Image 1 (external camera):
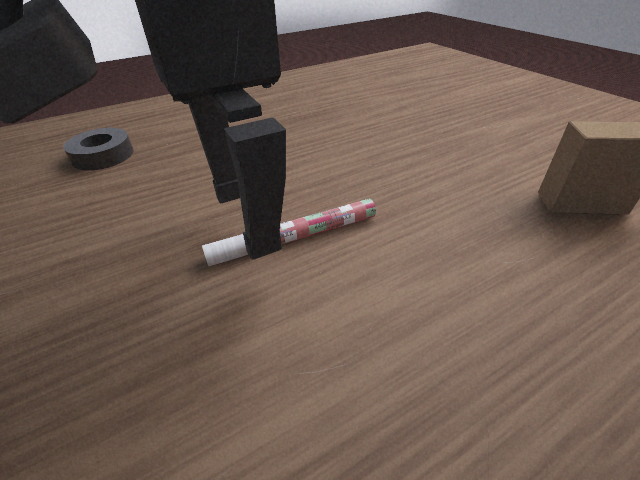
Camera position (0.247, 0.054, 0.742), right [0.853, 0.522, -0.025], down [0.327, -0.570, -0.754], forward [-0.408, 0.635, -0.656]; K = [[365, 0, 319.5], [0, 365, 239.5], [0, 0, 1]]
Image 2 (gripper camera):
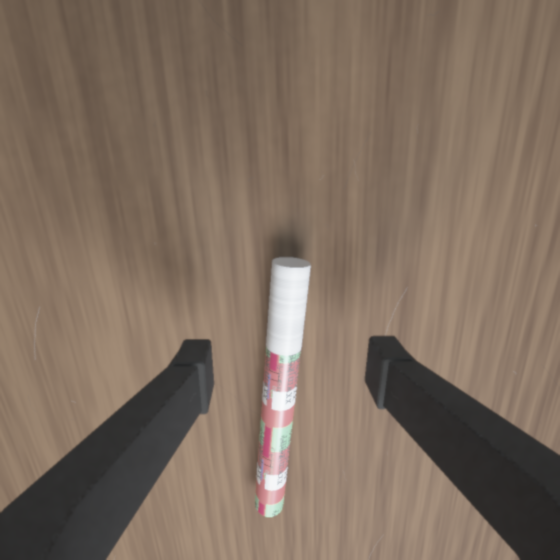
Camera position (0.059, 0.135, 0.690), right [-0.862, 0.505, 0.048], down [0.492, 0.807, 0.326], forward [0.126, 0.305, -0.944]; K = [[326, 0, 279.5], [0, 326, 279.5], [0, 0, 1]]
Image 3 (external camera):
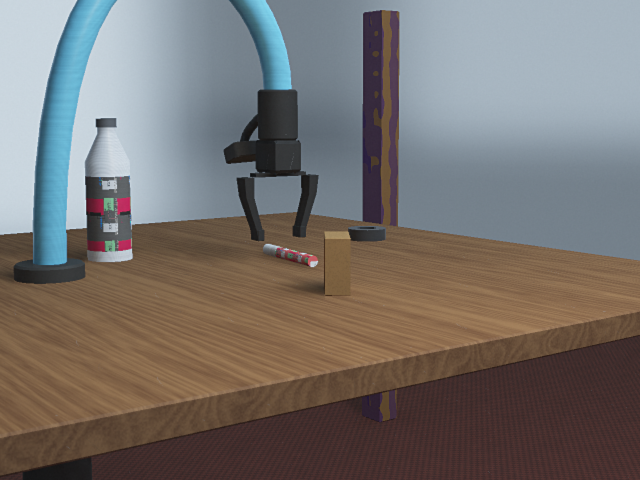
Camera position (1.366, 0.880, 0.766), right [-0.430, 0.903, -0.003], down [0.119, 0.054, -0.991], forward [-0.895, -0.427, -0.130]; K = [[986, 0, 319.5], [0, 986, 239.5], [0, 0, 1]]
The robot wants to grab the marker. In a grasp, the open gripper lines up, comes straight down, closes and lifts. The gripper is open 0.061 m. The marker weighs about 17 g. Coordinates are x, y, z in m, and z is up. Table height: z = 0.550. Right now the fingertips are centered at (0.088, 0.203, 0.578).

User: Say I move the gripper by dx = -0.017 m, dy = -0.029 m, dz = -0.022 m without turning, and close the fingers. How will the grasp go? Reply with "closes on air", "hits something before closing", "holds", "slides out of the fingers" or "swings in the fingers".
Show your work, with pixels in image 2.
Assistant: Open fingertips: (215, 264) and (358, 263)
Their height above the table: 0.006 m
Way in: clear.
The fingers overlap it by 0.010 m from their tips.
Width at the pads: 0.016 m
Once gripped, the pads press on it head-on.
Weight: about 17 g
Center of mass: (278, 398), 0.066 m horizontally from the middle of where it's gripped
The pads can hold that.
Answer: holds

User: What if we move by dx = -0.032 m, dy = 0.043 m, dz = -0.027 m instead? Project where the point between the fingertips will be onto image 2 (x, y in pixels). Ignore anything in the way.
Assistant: (383, 364)

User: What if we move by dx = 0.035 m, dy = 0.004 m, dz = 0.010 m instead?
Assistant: (217, 424)

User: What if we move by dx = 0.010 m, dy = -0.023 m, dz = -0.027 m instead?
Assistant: (242, 302)

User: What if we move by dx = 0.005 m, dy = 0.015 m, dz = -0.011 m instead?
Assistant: (295, 376)
